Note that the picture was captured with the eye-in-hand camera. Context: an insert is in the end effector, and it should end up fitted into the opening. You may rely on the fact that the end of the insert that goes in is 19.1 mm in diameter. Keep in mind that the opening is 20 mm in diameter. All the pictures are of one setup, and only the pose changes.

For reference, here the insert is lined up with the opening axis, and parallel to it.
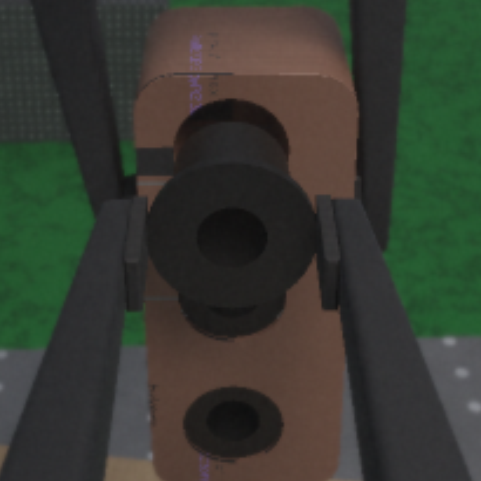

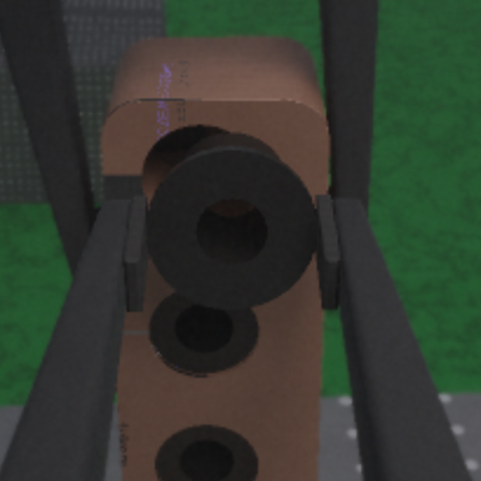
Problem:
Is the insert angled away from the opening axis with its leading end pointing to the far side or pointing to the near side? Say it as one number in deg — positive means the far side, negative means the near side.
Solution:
7.0
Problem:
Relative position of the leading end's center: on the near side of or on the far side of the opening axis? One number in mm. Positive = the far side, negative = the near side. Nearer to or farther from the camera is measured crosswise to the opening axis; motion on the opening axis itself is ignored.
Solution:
0.1
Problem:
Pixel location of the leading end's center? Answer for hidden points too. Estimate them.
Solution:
(230, 187)
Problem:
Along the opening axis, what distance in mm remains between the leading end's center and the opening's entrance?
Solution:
2.4 mm

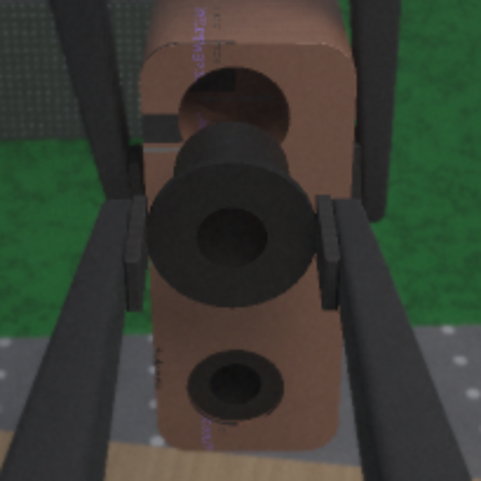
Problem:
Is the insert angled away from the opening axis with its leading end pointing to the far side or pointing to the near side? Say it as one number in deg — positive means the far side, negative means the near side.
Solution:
0.0
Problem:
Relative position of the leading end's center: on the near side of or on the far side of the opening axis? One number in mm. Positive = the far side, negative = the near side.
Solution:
1.9
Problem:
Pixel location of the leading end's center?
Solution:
(231, 173)
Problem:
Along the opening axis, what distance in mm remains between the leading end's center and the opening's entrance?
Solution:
16.6 mm

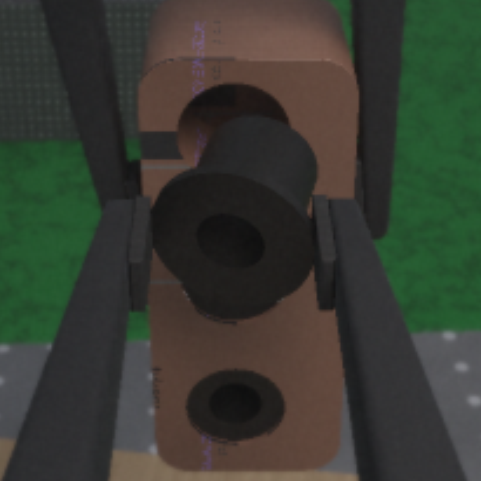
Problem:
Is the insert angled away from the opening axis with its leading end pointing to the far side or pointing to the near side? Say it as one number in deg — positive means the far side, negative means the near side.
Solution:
-7.7
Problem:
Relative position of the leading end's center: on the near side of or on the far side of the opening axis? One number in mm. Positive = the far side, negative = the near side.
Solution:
-0.8
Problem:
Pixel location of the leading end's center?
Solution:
(261, 164)
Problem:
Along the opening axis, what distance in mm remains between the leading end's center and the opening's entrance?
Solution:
12.3 mm

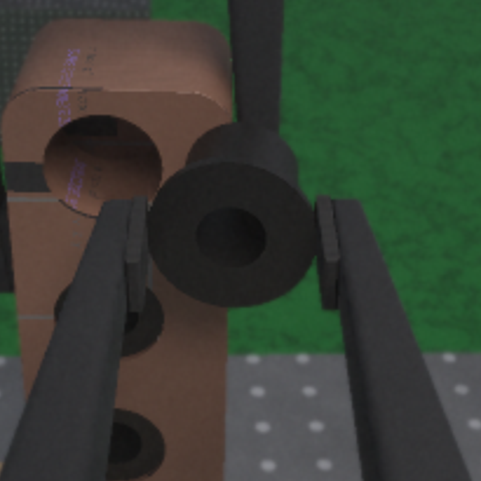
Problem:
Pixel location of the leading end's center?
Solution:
(241, 173)
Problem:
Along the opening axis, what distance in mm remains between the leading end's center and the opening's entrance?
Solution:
1.8 mm

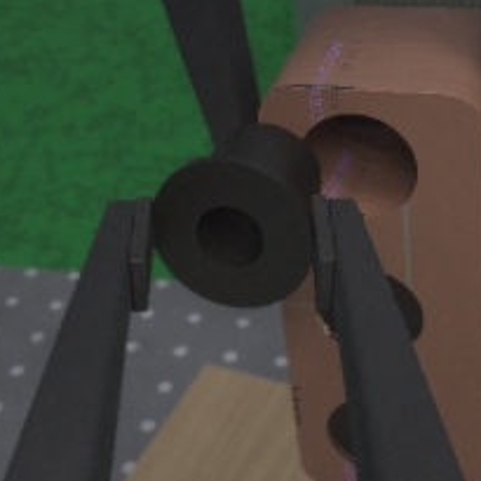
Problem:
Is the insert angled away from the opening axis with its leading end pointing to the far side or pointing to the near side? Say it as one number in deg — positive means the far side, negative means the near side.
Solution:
4.8
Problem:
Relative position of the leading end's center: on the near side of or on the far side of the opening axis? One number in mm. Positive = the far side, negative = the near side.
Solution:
6.3
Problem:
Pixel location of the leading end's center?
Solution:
(265, 174)
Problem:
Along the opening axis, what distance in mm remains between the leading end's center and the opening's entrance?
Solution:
4.5 mm

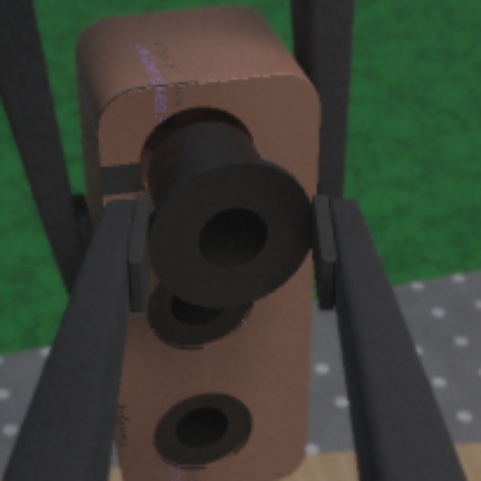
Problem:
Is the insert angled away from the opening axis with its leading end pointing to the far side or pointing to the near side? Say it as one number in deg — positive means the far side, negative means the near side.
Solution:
-0.1
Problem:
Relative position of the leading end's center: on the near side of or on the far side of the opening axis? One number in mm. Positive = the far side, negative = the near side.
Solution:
-0.2
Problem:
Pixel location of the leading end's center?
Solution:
(203, 172)
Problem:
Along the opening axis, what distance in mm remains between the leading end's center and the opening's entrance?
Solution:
4.9 mm

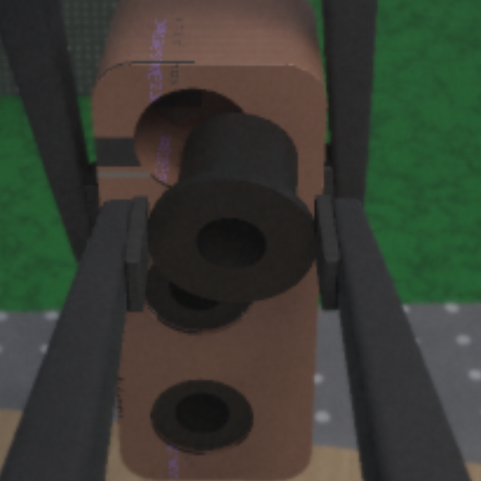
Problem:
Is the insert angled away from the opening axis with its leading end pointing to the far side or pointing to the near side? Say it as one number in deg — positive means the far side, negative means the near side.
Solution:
-8.9
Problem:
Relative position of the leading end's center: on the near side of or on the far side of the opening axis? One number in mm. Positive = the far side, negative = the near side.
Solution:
1.8
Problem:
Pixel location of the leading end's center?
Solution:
(240, 159)
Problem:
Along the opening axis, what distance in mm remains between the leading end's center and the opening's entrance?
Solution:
1.7 mm
